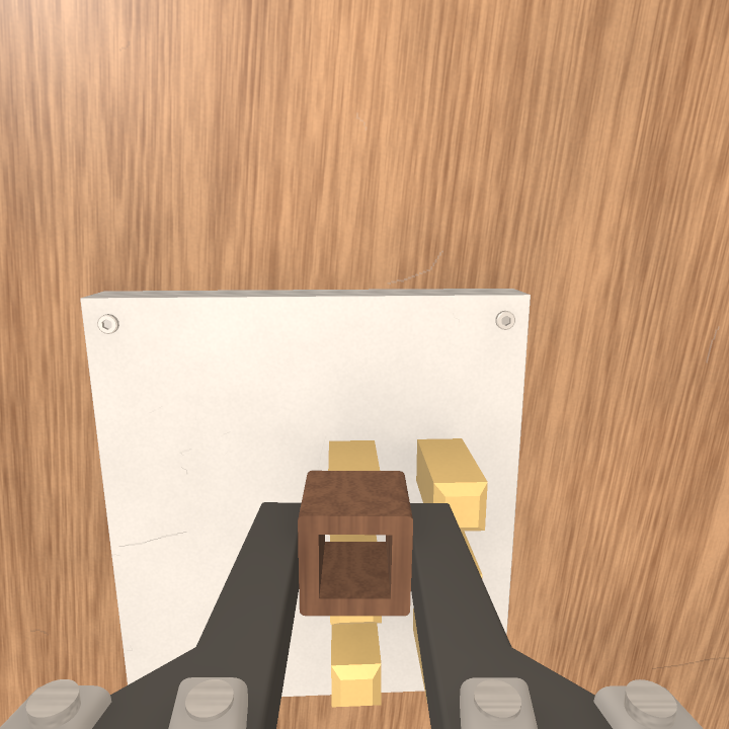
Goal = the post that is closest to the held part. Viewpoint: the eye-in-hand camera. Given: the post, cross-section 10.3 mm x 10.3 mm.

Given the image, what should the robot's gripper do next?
Swing the held part's tail end 2.3 degrees to the right, pivoting on its leading end. Then slide it straight on.
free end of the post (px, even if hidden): (355, 514)
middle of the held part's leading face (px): (355, 514)
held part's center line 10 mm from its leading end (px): (355, 543)
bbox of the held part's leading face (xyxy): [307, 469, 404, 556]
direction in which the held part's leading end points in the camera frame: [-0.01, -0.25, 0.97]
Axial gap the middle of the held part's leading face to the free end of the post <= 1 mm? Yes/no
yes
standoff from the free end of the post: 0.5 mm
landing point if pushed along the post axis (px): (355, 512)
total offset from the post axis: 0.4 mm
